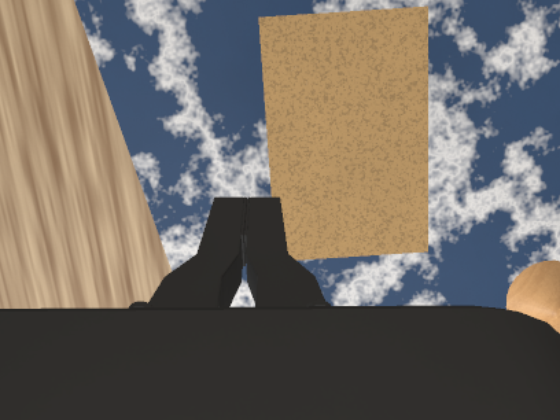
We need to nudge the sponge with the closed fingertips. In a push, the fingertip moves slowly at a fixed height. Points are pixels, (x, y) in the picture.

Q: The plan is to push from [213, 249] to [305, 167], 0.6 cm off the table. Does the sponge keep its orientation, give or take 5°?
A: No
